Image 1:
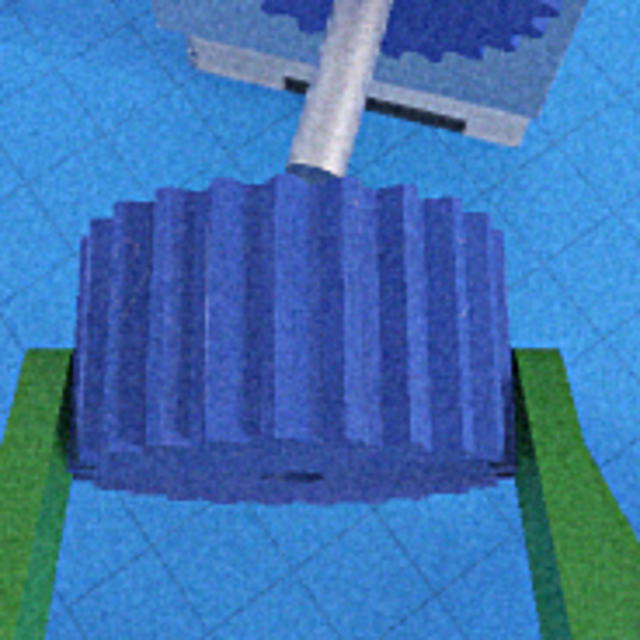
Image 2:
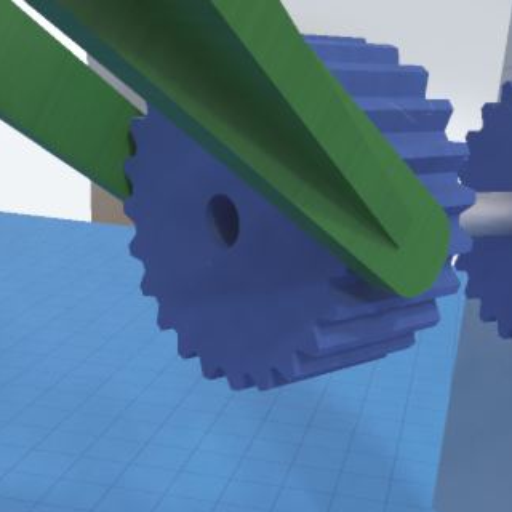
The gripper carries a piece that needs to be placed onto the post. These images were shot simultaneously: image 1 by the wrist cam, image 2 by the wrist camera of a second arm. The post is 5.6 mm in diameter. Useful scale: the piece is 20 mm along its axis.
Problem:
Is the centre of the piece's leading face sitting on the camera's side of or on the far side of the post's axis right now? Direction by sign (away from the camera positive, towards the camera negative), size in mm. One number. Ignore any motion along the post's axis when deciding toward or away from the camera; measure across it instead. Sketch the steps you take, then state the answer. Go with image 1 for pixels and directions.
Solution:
Image 1: leading end at (292,248), post at (313,176)
Image 2: leading end at (349,207), post at (398,216)
Let g be the gap along the axis, d the offset away from image 1's camera, and s the offset to the right in image 1
s ≈ -0.1 mm
In image 1 it looks 6.7 mm out along the axis: 0.94 g + 0.35 d = 6.7
In image 2 it looks -1.3 mm across the axis (down is positive): 0.95 d + 0.3 s = -1.3
Solving: g = 7.6 mm, d = -1.3 mm
=> -1.3
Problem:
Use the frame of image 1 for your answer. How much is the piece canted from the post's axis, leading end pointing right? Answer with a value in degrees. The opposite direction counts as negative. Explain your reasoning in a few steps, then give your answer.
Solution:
Leading end at (292,248)
20 mm back along its center line: (292,473)
If it were straight, that would be at (231,465)
The difference has a component of 61.2 px right
At about 11.82 px/mm, that's 61.2 / 11.82 = 5.2 mm
Its tail end leans asin(5.2 / 20) = 15° that way, so its leading end points left
=> -15
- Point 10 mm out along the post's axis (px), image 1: (285,276)
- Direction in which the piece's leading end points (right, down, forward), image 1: [0.00, -0.93, 0.37]
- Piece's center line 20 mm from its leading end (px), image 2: (224,221)
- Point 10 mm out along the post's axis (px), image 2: (331,218)
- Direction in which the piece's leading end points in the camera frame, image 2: [0.71, -0.27, 0.65]
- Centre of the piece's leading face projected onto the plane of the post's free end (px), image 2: (400,206)
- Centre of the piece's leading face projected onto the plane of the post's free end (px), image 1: (314,171)
